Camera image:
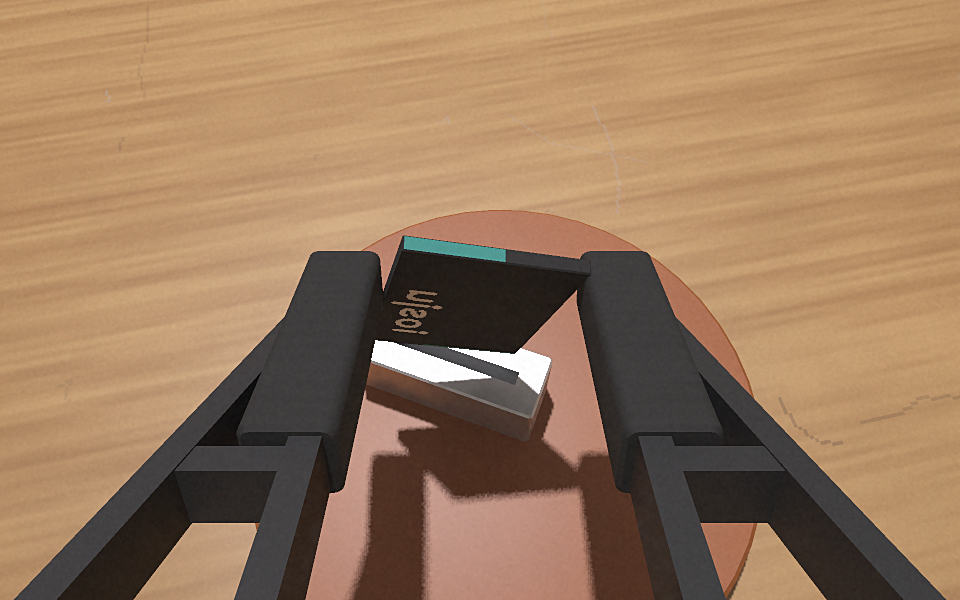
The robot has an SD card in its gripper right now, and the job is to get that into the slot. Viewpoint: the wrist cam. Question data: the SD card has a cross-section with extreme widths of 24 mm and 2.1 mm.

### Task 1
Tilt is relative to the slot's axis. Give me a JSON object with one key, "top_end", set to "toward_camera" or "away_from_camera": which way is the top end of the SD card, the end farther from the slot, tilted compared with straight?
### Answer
{"top_end": "toward_camera"}

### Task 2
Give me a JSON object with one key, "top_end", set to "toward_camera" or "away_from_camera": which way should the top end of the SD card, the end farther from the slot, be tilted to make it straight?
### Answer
{"top_end": "away_from_camera"}

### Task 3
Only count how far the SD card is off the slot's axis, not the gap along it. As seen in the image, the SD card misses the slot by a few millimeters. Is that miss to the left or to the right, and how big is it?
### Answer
To the left, 1 mm

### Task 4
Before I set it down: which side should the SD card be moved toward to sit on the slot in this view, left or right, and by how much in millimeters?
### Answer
Right, 1 millimeter

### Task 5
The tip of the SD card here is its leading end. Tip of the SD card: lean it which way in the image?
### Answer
Right

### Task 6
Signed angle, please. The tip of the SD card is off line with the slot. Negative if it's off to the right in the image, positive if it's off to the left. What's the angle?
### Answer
14°

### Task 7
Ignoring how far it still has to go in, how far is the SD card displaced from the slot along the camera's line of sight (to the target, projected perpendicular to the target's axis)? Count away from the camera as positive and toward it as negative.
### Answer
-2 mm

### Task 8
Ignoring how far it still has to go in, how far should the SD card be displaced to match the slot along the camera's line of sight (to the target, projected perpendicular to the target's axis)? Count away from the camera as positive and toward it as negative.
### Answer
+2 mm

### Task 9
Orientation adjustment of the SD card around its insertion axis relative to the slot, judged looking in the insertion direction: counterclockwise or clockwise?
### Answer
clockwise
